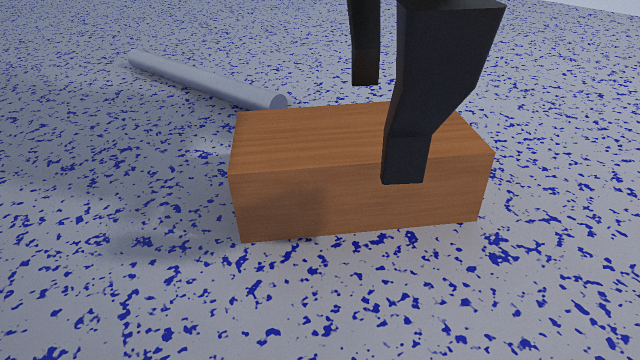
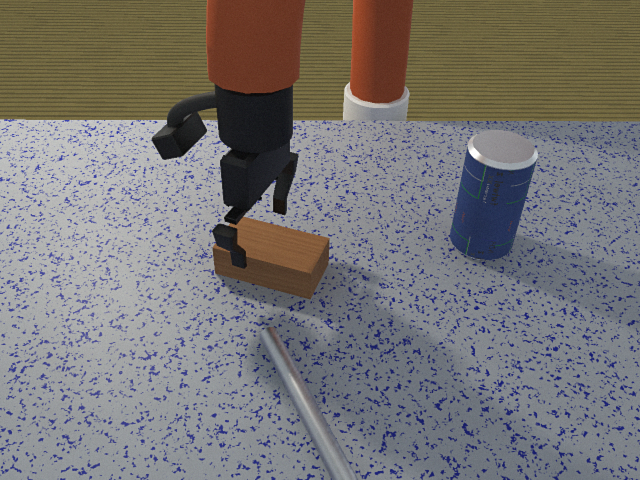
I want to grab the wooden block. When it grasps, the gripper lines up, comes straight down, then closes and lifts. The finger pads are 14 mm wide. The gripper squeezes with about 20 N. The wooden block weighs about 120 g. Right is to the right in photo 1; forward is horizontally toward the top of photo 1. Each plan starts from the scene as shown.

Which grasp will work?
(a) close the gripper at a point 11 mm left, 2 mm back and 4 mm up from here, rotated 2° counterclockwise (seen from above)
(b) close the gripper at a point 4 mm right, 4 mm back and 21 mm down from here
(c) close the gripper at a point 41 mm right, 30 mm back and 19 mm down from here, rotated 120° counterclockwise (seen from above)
(b)

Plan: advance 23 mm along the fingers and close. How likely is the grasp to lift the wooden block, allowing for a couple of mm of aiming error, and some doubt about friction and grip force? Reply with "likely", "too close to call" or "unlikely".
likely

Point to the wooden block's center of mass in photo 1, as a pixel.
(351, 163)

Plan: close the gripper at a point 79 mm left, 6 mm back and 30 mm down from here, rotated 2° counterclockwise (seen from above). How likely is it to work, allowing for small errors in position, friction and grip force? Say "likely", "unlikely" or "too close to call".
unlikely

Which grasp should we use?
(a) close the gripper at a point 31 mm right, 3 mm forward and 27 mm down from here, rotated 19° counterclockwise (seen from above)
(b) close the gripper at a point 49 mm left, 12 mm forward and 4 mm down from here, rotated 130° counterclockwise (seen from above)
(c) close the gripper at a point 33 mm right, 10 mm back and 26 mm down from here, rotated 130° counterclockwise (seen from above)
(a)

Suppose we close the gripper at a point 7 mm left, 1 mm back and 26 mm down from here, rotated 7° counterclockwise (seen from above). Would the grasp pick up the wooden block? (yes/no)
yes

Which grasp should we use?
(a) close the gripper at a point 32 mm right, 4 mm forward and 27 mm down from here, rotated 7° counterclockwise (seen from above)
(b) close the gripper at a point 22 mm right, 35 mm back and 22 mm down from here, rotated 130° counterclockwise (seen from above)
(a)

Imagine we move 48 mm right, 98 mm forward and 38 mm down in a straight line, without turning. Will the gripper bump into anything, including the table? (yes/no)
yes

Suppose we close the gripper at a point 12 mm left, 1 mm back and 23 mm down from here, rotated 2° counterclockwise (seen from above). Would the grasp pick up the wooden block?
Yes
